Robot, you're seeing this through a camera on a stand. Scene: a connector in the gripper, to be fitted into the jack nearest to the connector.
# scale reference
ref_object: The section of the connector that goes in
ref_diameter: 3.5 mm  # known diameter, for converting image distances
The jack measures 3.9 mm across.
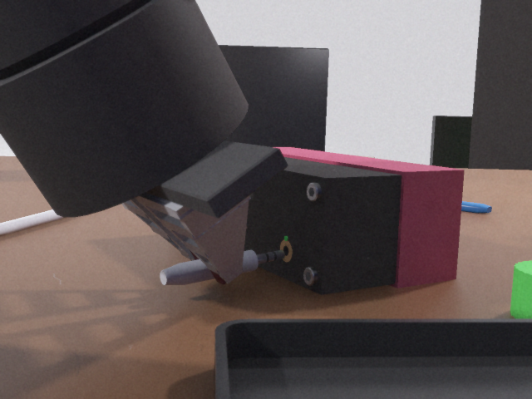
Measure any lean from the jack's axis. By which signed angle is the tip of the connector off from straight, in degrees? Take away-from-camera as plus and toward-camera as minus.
+3.1°

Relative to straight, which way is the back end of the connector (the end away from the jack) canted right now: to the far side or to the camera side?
Camera side

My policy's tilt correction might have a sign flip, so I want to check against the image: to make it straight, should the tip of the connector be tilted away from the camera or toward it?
The tip should be tilted toward the camera.

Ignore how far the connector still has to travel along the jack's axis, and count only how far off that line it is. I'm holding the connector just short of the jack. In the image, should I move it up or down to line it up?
up

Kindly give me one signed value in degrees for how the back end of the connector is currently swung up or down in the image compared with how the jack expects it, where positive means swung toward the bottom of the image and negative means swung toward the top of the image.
+4.1°
